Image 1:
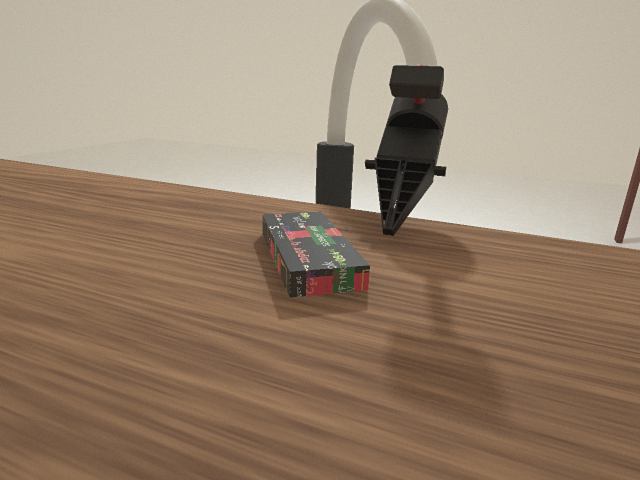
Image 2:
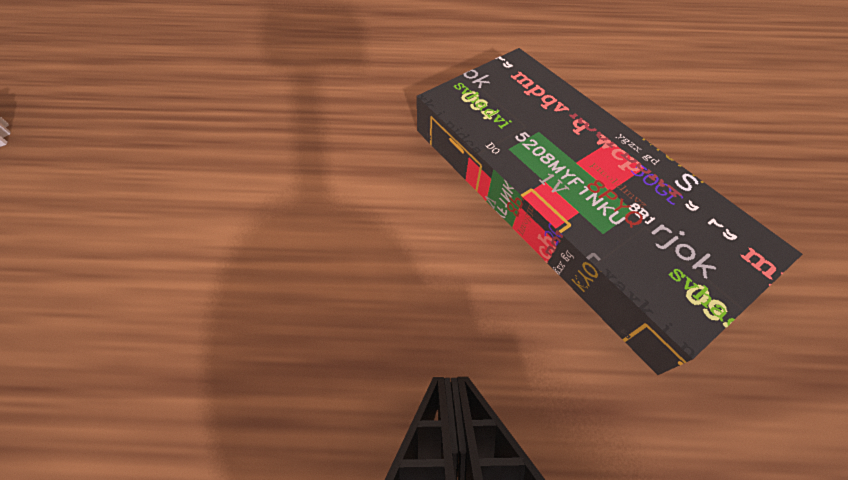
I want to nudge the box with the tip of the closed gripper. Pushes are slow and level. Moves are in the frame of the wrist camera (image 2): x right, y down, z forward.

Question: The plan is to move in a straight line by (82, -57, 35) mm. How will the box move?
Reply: It slides, and turns counterclockwise by about 25° (seen from above).
